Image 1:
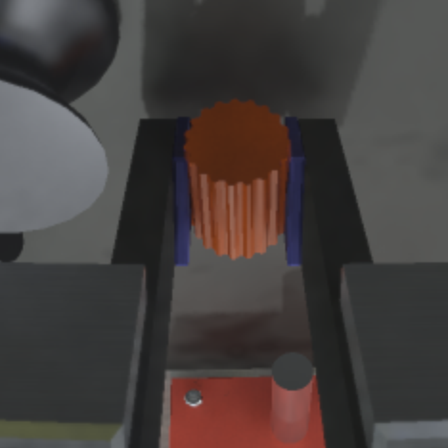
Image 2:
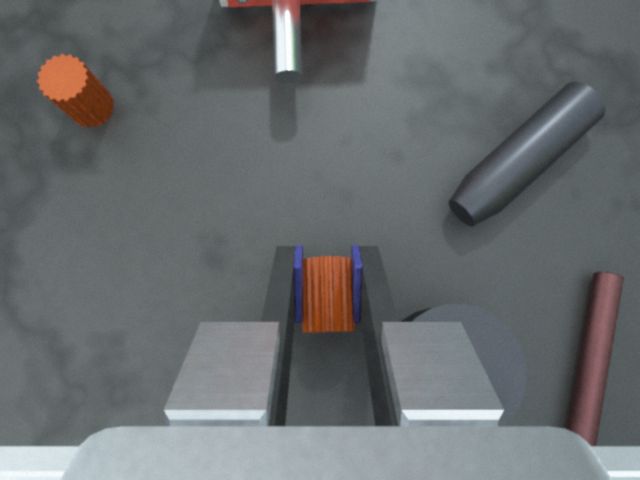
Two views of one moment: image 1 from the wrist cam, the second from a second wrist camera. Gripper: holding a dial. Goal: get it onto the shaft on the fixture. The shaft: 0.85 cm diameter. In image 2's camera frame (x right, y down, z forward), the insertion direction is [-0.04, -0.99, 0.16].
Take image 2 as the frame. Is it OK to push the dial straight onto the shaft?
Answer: No. Move the dial 9 mm left and 2 mm to the near side. Then push it straight on.

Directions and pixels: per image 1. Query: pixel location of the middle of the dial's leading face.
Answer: (238, 217)

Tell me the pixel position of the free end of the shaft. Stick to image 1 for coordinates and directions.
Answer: (292, 371)

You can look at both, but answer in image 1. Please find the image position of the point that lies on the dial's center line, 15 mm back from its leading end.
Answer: (237, 163)

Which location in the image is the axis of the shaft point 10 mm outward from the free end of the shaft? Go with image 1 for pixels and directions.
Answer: (293, 351)

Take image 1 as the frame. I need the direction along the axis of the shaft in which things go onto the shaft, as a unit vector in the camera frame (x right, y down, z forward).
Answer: [0.04, 0.61, 0.79]

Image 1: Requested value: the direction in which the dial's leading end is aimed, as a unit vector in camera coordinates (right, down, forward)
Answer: [0.02, 0.60, 0.80]

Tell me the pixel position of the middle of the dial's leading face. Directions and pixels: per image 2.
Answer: (326, 260)

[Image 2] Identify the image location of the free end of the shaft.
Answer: (288, 76)

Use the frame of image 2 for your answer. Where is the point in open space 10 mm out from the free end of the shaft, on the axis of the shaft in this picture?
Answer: (289, 107)

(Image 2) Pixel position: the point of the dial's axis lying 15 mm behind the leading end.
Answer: (327, 312)

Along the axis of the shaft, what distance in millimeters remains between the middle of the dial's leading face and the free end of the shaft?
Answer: 56 mm

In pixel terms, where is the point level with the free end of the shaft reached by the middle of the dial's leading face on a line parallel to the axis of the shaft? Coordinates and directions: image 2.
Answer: (319, 78)

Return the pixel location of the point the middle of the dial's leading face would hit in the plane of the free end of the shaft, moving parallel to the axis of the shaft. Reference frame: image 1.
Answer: (246, 363)

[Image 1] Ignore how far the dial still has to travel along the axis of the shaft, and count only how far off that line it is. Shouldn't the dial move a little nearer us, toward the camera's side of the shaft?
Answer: Yes
